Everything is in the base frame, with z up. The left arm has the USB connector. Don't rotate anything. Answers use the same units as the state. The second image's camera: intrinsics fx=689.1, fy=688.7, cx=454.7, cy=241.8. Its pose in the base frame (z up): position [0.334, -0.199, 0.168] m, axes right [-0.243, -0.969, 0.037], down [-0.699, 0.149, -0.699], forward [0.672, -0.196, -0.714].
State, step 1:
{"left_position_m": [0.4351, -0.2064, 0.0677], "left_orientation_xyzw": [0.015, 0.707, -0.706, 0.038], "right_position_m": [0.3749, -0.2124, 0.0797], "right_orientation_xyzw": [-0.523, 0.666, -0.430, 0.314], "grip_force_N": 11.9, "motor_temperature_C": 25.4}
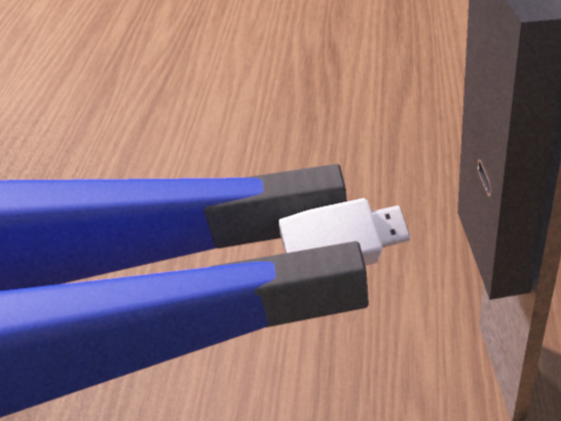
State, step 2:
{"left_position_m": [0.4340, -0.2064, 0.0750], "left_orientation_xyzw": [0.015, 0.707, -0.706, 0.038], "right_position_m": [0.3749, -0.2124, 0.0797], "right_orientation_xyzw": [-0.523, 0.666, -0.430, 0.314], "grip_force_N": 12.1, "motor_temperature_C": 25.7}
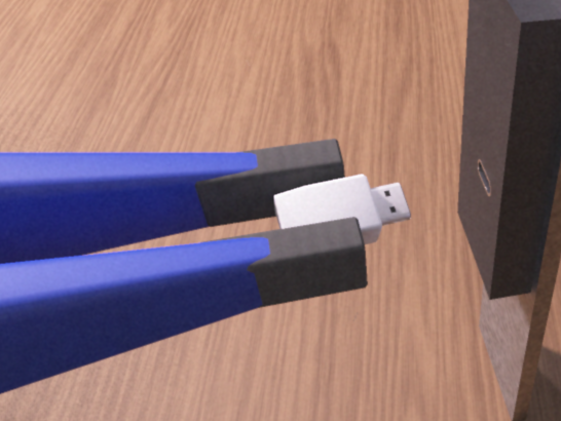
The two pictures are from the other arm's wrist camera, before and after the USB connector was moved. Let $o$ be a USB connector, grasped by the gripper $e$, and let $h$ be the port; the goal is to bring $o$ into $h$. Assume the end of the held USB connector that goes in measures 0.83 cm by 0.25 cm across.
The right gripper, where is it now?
[0.3749, -0.2124, 0.0797]
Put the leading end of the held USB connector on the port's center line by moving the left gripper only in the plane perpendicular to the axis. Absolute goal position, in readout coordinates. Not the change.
[0.4327, -0.2064, 0.0795]
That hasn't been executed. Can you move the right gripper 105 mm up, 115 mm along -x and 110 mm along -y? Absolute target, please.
[0.2599, -0.3224, 0.1847]
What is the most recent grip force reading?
12.1 N
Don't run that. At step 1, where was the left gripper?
[0.4351, -0.2064, 0.0677]
